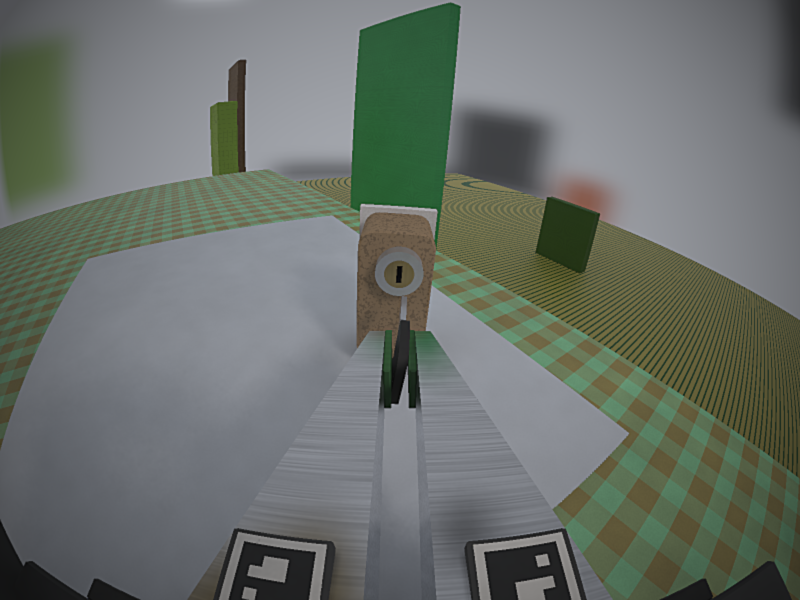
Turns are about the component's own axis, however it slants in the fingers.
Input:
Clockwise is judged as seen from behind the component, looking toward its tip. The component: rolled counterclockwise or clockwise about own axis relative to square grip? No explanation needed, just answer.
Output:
clockwise
